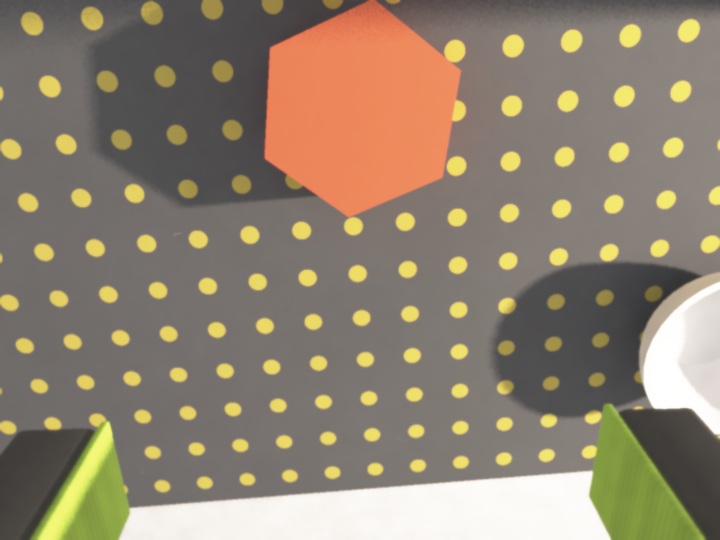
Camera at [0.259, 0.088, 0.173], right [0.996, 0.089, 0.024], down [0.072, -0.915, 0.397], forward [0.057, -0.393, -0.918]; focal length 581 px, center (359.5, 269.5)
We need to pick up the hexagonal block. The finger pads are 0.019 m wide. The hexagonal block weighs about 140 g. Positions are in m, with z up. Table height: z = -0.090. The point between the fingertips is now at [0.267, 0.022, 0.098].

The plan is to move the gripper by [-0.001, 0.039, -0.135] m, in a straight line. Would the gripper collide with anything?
No.

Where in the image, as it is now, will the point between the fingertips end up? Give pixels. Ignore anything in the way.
[356, 101]

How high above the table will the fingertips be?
0.053 m
